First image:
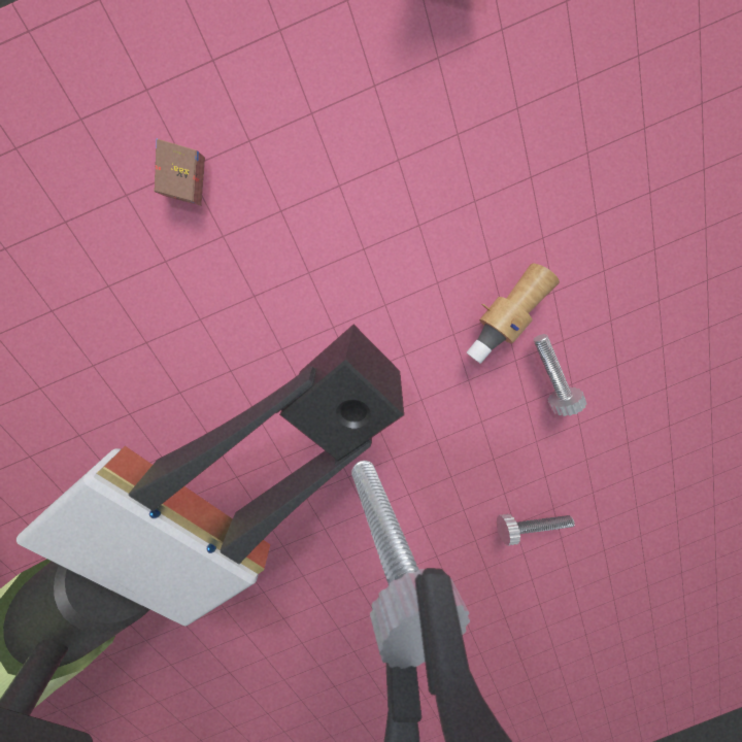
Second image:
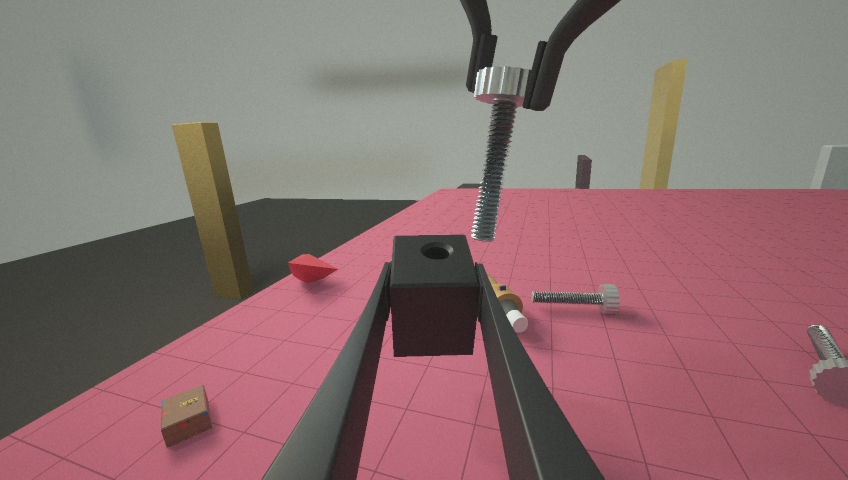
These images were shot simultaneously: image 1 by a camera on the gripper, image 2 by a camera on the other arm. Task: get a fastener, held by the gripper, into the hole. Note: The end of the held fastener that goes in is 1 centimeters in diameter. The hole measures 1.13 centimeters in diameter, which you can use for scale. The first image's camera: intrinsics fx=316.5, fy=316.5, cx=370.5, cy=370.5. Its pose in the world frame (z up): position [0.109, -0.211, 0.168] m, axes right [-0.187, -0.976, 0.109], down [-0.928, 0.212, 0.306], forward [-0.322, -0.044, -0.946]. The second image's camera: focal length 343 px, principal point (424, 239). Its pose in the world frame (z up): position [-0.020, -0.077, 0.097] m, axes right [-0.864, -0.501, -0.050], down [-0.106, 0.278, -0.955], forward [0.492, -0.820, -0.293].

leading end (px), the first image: (362, 469)
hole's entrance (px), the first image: (353, 414)
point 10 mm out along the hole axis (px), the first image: (351, 429)
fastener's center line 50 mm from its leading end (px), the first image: (407, 585)
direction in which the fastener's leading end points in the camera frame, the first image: [-0.27, -0.38, 0.89]
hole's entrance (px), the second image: (437, 250)
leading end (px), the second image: (482, 239)
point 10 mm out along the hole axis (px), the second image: (437, 231)
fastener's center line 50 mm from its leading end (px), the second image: (503, 111)
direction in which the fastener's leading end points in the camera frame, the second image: [-0.12, 0.97, 0.22]
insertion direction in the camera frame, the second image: [-0.01, 0.86, 0.51]
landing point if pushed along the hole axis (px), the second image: (479, 262)
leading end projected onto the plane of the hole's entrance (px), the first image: (364, 450)
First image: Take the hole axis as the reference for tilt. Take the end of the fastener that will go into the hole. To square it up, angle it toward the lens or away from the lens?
Toward the lens
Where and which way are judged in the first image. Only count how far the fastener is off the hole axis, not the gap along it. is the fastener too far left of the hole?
no
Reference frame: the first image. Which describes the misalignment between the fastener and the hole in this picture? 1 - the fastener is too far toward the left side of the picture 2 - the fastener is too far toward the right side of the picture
2
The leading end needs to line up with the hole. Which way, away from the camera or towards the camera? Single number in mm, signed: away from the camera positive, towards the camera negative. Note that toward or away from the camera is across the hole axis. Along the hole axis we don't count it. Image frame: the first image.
-20
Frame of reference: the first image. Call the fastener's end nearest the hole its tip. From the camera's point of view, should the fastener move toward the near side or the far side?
Toward the near side.
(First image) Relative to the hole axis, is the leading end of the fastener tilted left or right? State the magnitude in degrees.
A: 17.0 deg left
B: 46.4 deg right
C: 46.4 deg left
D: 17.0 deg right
A
